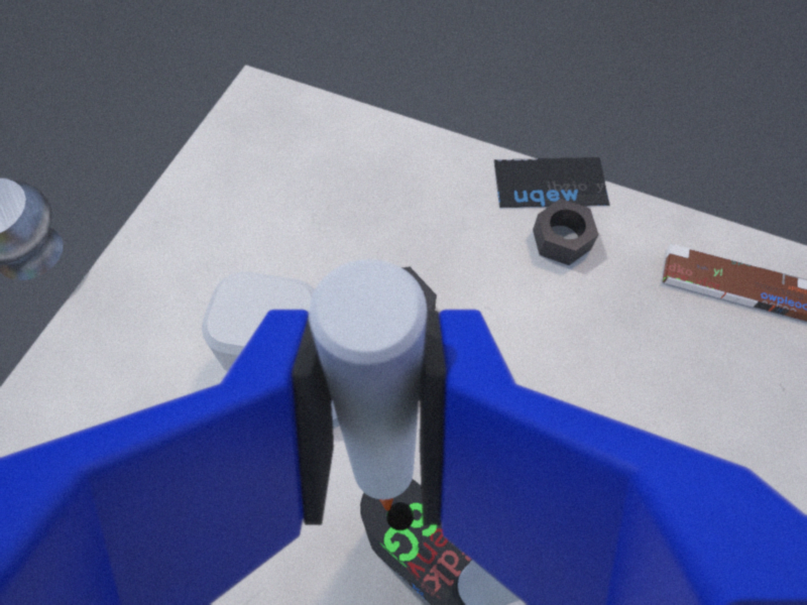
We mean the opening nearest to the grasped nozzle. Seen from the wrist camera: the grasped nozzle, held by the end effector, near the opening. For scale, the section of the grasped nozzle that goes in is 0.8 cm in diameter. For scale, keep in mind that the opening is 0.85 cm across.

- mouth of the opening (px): [400, 516]
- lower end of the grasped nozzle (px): [387, 507]
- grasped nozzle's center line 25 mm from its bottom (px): [385, 489]
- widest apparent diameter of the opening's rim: 29 px
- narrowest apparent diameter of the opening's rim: 28 px
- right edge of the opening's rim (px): [414, 516]
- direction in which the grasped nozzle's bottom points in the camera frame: [0.00, 0.46, 0.89]
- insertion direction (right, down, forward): [0.00, 0.46, 0.89]
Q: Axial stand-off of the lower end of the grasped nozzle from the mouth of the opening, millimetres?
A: Hard to tell from nearly end-on: about 2 to 24 mm. A look from the side would help.
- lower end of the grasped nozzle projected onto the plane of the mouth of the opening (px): [388, 518]
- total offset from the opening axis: 3.6 mm
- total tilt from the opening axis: 0 deg
